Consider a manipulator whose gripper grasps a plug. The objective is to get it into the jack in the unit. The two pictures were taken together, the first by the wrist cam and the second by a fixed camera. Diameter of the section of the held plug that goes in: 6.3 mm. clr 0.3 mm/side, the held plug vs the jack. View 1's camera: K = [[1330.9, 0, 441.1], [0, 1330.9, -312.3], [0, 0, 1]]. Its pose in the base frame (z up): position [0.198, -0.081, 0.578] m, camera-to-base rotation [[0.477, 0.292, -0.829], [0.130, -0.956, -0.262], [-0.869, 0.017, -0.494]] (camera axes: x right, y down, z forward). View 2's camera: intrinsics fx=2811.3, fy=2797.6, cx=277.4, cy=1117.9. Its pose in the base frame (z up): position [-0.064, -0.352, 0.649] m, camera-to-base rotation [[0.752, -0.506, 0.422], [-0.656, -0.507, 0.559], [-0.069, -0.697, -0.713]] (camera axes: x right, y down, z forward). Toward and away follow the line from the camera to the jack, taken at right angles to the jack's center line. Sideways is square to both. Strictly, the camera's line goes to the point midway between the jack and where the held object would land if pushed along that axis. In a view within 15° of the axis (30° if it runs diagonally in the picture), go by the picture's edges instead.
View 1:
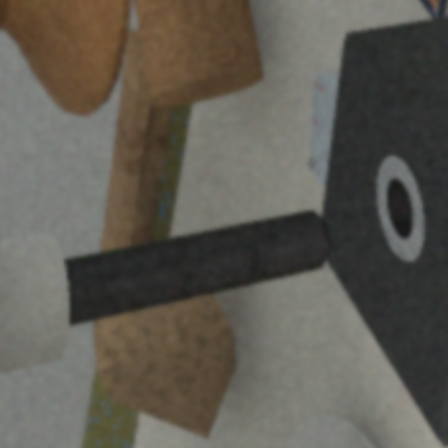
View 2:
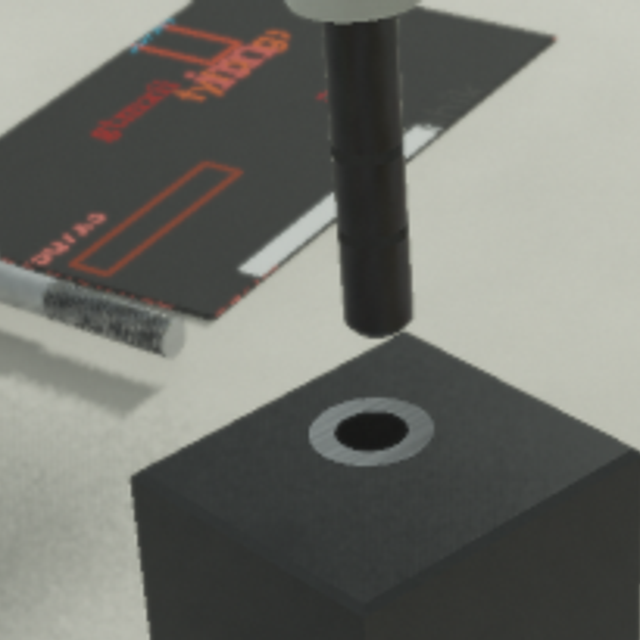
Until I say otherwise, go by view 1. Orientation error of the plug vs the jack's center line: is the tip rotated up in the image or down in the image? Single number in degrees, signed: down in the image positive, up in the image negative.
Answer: 1
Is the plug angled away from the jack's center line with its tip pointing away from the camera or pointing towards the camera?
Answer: Away
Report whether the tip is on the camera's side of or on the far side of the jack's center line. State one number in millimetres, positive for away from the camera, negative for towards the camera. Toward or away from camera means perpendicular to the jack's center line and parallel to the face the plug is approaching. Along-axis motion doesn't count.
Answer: -1
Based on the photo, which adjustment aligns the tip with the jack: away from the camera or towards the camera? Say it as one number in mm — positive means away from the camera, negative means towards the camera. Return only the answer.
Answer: 1
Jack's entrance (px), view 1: (400, 208)
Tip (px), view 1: (322, 237)
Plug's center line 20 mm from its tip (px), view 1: (149, 274)
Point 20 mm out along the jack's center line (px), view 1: (237, 246)
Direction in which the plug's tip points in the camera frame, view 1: [0.85, 0.03, 0.53]
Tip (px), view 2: (379, 327)
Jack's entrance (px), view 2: (371, 431)
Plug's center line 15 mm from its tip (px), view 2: (368, 167)
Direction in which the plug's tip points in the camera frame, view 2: [0.09, 0.73, 0.67]
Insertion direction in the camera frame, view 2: [0.07, 0.70, 0.71]
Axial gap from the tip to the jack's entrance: 10 mm
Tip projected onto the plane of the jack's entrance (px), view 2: (384, 427)
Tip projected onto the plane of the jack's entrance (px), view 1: (404, 217)
